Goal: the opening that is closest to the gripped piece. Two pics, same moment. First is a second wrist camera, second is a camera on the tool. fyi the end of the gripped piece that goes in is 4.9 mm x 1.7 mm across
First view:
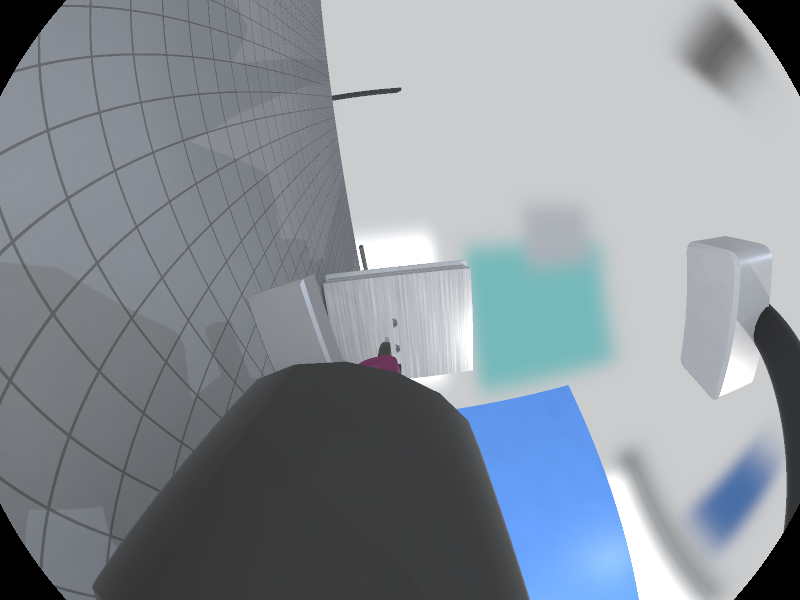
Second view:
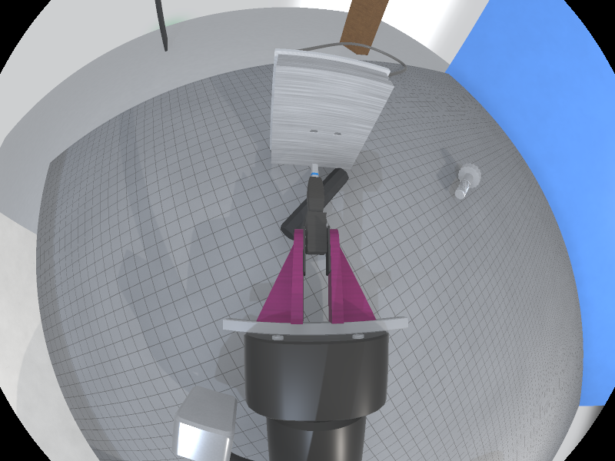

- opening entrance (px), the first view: (394, 322)
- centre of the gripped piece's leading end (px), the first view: (387, 340)
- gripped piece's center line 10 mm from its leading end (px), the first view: (386, 348)
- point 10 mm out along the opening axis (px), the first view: (395, 328)
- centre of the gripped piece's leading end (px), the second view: (314, 164)
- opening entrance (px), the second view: (313, 131)
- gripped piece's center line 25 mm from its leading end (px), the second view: (315, 199)
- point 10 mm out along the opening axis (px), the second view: (314, 141)
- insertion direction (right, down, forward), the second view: [-0.03, -0.93, 0.36]
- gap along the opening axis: 26.6 mm
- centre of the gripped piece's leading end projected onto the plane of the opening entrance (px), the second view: (312, 135)
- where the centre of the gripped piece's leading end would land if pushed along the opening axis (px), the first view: (387, 323)
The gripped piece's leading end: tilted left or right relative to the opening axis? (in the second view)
right
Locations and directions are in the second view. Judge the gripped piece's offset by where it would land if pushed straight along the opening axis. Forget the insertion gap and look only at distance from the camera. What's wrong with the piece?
Too far from the camera.
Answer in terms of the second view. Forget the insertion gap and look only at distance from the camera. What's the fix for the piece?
Move it toward the camera.
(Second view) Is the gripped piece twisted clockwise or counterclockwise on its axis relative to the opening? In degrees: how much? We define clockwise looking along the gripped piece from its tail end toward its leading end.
Unclear from this view: probably between 27 degrees clockwise and 4 degrees counterclockwise. A closer look or another angle would help.
